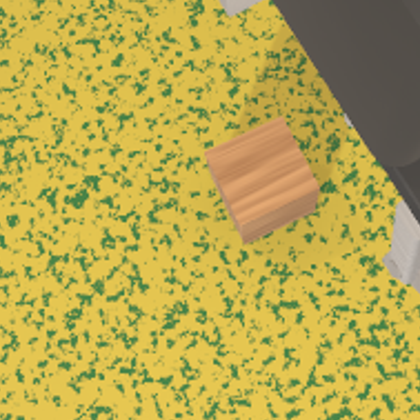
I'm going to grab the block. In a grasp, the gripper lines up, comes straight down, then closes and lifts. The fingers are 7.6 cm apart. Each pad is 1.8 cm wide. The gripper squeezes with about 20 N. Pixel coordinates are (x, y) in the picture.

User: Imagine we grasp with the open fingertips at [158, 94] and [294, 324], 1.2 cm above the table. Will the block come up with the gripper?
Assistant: Yes
